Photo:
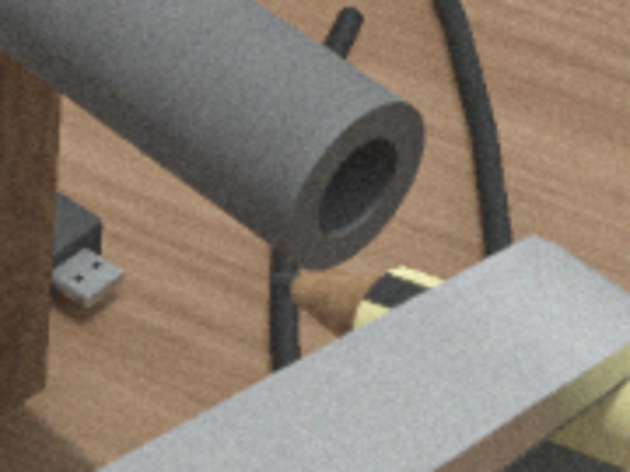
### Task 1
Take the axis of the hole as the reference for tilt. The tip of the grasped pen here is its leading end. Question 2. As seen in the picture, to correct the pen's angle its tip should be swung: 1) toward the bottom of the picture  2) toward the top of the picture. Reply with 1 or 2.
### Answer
2
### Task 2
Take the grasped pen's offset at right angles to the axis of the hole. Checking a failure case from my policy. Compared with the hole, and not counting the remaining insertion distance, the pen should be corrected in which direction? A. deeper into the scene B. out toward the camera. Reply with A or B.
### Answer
A
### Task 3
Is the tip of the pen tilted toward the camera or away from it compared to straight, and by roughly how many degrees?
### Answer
Away from the camera, 15°
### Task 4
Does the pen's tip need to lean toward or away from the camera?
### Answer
It needs to lean toward the camera.
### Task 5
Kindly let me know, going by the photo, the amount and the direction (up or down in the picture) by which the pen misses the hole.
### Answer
Down, 12.2 mm
